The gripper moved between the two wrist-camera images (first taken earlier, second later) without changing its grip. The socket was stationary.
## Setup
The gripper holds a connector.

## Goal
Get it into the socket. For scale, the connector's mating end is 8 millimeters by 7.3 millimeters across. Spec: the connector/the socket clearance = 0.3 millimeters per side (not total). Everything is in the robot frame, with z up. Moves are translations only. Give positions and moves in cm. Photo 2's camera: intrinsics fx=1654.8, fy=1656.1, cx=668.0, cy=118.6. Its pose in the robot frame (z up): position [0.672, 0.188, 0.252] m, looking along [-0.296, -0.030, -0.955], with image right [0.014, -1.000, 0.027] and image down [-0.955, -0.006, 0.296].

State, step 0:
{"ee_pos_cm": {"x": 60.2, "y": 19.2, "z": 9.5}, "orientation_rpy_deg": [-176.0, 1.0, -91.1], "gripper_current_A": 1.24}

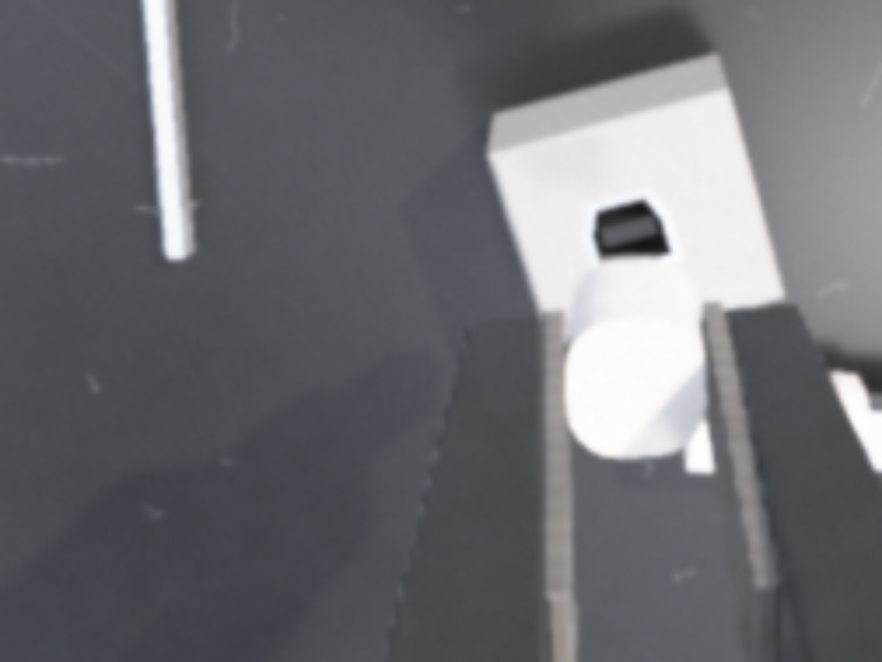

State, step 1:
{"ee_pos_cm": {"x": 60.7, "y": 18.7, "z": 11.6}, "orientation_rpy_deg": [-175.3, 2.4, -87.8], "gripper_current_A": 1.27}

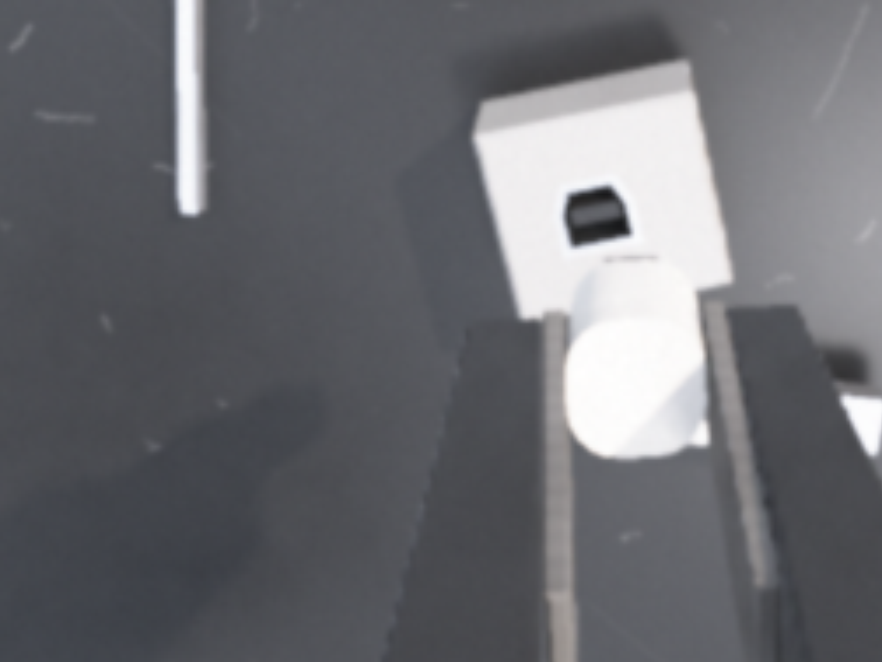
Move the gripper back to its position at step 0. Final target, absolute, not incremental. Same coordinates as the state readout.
{"x": 60.2, "y": 19.2, "z": 9.5}

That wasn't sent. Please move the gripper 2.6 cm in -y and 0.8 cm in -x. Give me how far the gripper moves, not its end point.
{"x": -0.8, "y": -2.6, "z": 0.0}
